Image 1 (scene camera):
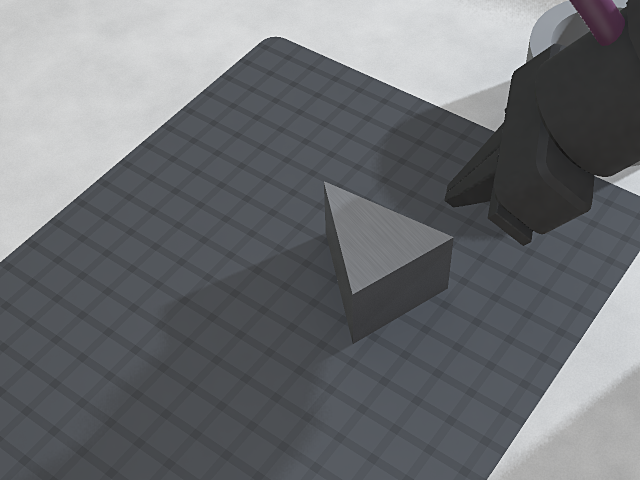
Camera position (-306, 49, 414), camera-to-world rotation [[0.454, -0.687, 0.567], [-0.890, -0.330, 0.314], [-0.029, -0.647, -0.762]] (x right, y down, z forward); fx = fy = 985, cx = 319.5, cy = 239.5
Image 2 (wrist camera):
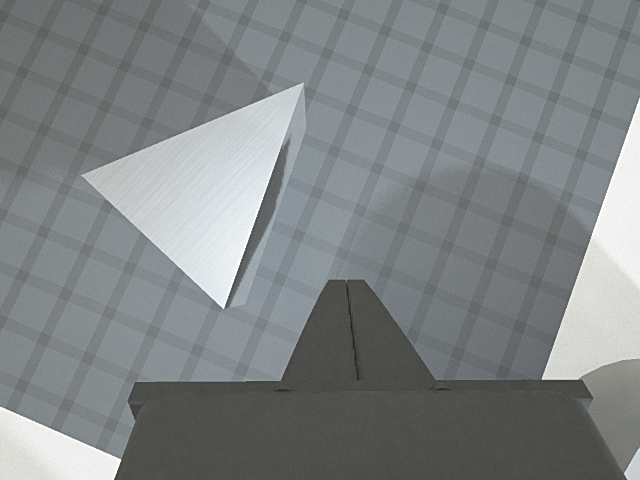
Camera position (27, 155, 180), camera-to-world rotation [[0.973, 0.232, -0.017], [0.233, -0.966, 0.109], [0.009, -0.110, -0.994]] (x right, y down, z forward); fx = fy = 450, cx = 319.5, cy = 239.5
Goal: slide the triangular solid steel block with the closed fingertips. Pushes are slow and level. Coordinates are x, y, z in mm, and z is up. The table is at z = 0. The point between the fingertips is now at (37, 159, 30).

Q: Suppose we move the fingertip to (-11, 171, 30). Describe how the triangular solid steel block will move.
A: It slides, and turns clockwise by about 25° (seen from above).
